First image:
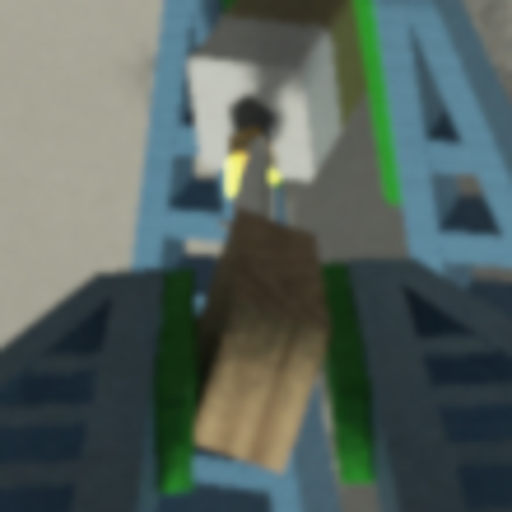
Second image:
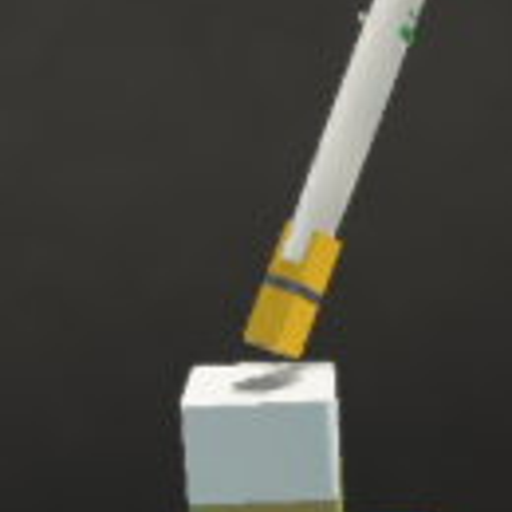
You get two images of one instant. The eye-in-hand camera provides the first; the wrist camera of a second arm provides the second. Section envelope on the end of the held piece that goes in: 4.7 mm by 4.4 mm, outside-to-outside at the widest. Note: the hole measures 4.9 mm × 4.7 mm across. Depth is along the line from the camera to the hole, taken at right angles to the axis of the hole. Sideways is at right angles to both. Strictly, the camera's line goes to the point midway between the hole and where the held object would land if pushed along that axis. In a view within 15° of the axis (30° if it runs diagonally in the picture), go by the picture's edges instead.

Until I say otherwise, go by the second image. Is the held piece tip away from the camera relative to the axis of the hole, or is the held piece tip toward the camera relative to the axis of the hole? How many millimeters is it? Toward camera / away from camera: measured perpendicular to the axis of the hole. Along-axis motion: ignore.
Toward, 1.4 mm
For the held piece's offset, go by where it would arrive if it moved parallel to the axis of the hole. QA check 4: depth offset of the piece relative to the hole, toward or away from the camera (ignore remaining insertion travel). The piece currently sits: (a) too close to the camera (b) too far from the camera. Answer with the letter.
a
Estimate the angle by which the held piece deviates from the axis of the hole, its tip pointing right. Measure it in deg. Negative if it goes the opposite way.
-24.8
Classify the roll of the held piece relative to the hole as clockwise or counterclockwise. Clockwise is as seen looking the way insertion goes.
Clockwise
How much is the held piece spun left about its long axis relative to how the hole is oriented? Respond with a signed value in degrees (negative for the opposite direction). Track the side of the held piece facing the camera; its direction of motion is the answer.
21.9
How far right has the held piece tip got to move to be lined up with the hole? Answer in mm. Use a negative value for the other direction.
-0.9
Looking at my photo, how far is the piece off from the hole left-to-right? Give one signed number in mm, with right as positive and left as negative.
+0.9 mm
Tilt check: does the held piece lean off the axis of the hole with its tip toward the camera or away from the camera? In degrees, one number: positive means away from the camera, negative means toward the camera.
-19.5
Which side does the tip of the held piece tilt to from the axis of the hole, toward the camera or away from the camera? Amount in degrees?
Toward, 19.5°
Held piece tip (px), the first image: (249, 151)
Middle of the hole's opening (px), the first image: (250, 119)
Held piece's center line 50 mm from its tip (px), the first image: (257, 320)
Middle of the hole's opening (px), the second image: (259, 382)
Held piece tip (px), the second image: (268, 347)
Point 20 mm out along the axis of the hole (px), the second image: (242, 129)
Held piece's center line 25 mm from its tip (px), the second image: (378, 56)
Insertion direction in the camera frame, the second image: [0.07, 1.00, 0.03]
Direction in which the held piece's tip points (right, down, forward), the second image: [-0.37, 0.89, -0.26]
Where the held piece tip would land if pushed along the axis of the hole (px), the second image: (271, 386)
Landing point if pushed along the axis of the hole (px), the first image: (261, 133)
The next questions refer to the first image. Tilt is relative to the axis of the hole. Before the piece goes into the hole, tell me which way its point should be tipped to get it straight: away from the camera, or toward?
Toward
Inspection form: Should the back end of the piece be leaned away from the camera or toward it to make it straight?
The back end should be leaned 30.3° away from the camera.
